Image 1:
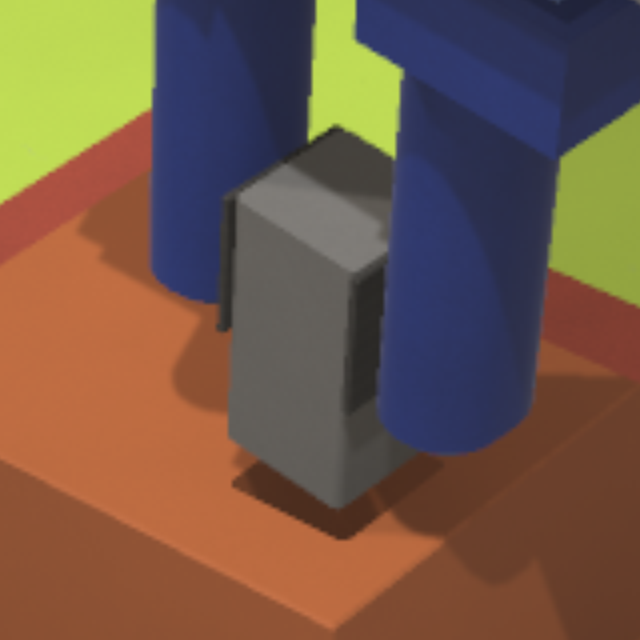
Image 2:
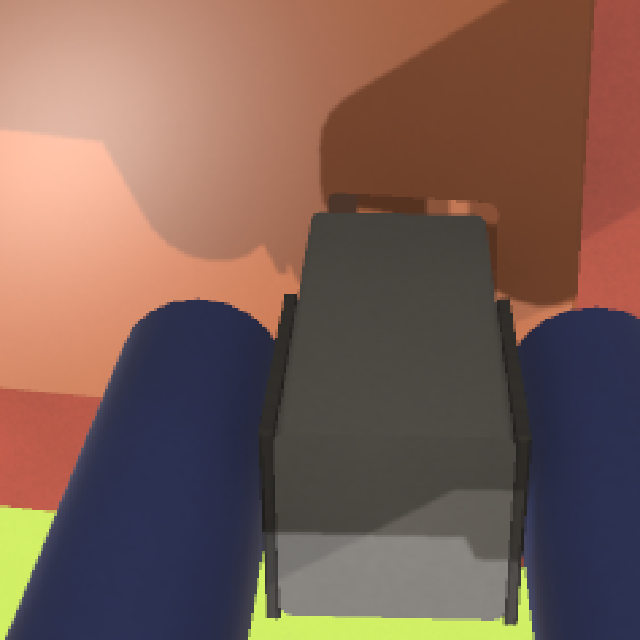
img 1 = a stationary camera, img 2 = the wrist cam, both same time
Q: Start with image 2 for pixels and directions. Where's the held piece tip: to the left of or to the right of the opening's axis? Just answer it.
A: left
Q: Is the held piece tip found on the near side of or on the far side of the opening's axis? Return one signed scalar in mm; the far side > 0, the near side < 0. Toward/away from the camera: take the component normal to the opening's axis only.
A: -0.4
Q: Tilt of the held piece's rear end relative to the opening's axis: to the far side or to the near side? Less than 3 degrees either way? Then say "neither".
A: neither
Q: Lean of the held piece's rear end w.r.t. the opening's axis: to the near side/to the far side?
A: near side
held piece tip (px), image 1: (333, 435)
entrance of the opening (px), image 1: (337, 474)
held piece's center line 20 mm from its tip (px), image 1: (343, 283)
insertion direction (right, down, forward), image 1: [0.03, 0.80, 0.59]
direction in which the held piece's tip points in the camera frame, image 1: [-0.09, 0.74, 0.66]
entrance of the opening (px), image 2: (412, 272)
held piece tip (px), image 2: (396, 289)
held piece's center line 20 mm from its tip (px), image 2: (394, 429)
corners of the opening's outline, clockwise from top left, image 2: (327, 192), (498, 203), (493, 350), (332, 336)
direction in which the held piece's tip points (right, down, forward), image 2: [0.03, -0.40, 0.91]
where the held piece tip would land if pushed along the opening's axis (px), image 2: (403, 266)
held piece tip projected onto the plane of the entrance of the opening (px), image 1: (335, 468)
